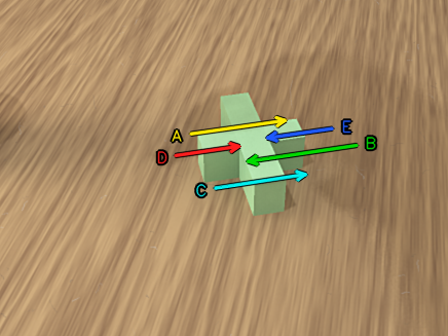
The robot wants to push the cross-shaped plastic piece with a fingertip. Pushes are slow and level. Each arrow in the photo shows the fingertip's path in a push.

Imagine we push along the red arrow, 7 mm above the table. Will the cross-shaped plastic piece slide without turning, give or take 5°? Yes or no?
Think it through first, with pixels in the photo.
The push goes from (175, 155) to (238, 146).
In the photo, it goes mostly right.
The center of mass is at (250, 150). Projected to the push's height, it's at (250, 158).
The push's line passes above the center of mass.
Pushing right, above the center of mass, turns it clockwise.
Answer: No
